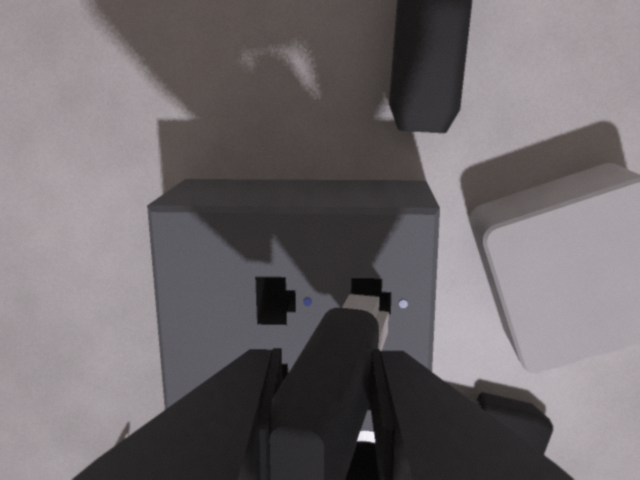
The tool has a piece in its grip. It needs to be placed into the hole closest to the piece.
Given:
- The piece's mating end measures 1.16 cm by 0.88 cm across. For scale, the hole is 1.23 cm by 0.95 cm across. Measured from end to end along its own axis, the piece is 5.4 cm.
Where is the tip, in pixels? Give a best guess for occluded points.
[363, 319]

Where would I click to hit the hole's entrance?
[366, 302]

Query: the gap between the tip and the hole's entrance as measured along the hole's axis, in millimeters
8.3 mm

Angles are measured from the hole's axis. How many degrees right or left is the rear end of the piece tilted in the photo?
10° left.

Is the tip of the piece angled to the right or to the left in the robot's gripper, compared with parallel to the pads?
right
